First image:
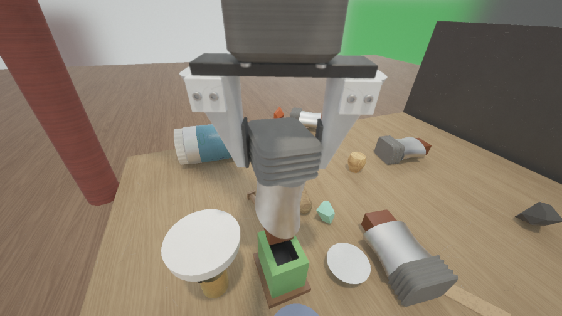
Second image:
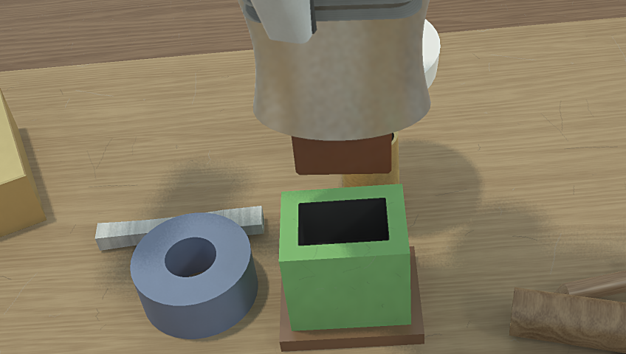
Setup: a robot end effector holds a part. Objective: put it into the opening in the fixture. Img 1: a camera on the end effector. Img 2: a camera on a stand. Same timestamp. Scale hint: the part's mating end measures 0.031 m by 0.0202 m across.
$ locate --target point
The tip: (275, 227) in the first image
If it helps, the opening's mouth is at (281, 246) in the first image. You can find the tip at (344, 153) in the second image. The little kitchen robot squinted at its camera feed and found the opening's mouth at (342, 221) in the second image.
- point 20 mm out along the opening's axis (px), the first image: (282, 232)
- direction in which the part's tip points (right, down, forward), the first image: [-0.06, 0.84, 0.54]
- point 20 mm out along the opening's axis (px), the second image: (338, 180)
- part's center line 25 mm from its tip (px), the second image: (340, 96)
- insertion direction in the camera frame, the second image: [0.09, 0.71, 0.69]
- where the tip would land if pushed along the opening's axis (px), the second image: (349, 208)
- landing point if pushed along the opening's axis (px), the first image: (274, 246)
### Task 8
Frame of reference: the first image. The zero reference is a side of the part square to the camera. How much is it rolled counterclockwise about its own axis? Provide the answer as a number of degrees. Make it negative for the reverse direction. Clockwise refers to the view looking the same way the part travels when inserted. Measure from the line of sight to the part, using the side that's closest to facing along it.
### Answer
20.4
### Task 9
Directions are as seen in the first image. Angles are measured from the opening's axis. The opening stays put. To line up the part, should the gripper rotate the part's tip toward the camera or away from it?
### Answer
Rotate the tip 1.7° away from the camera.
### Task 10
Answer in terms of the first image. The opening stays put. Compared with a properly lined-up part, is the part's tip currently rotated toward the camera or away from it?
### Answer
The tip is rotated 1.7° toward the camera.
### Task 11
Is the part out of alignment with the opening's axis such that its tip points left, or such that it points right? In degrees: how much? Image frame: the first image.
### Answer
1.3 deg left
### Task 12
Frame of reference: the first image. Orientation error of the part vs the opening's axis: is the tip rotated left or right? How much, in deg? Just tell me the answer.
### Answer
1.3 deg left
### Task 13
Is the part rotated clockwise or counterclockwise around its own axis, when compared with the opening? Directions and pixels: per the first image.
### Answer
clockwise
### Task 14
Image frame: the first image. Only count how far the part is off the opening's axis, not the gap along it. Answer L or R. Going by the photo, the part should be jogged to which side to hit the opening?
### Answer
R
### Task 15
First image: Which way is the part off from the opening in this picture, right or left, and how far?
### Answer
Left, 6.2 mm
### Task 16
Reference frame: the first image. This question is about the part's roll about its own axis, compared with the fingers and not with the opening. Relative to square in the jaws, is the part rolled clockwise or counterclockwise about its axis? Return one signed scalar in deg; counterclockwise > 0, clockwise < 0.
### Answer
19.3
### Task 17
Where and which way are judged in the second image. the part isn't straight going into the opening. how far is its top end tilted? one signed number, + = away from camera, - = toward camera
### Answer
-1.9°
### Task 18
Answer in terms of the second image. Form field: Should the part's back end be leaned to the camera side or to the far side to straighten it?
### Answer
The back end should be leaned 1.9° to the far side.
